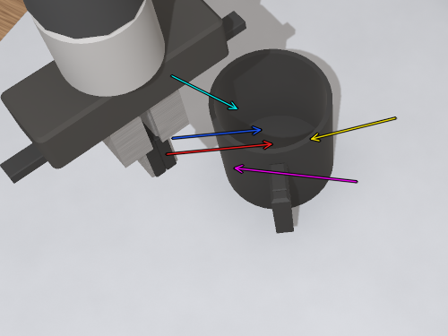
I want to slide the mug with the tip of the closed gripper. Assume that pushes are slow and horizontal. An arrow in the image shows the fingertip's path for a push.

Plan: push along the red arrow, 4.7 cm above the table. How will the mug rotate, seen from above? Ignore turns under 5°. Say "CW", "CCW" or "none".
CCW
